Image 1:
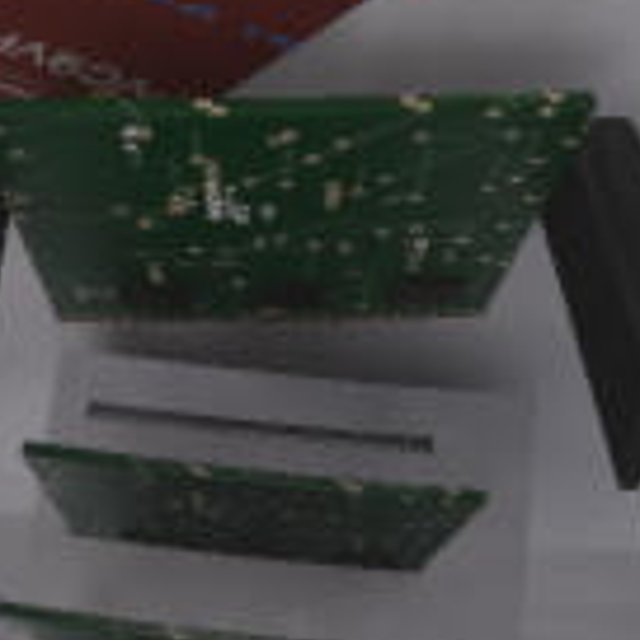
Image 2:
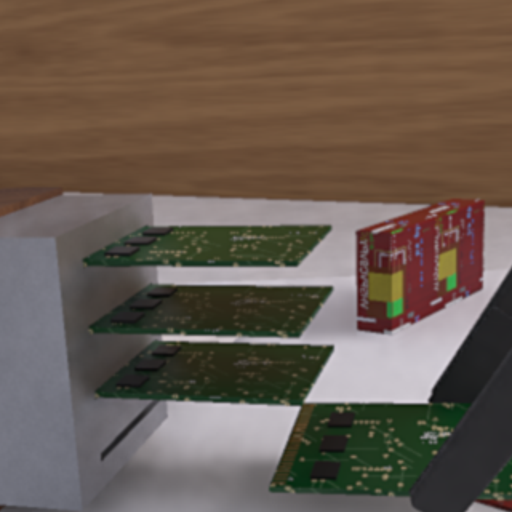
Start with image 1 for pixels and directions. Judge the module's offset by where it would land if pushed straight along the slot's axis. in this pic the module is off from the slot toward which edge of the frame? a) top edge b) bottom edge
a
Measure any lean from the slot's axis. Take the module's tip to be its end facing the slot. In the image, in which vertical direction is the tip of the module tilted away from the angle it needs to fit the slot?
Up
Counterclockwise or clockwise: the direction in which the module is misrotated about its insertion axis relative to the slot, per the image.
counterclockwise
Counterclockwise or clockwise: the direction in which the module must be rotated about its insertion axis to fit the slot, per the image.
clockwise
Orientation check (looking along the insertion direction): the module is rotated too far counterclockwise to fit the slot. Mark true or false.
True
